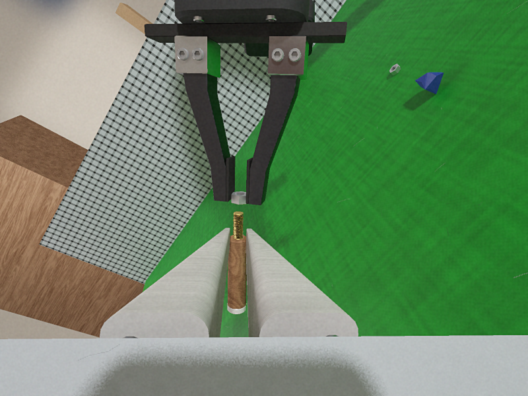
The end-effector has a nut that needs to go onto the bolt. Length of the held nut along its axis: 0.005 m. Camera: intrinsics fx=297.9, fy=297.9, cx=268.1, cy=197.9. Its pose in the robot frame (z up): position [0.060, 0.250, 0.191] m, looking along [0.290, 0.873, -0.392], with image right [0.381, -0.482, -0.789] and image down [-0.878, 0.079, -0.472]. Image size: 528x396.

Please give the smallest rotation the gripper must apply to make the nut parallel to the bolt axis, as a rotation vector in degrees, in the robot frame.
[0, 0, 0]

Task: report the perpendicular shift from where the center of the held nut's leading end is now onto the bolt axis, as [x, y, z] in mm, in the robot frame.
[-1.0, -0.6, 1.0]

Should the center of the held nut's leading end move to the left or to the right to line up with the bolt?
Left

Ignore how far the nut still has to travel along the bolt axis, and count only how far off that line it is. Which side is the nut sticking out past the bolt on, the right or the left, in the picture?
right

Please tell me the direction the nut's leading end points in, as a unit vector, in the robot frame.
[-0.78, 0.33, -0.53]
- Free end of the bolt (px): x=238, y=212
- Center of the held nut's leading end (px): x=240, y=202
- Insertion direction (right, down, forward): [-0.04, 0.96, 0.27]
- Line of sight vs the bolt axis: 71.4 degrees
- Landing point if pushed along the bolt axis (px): x=240, y=212
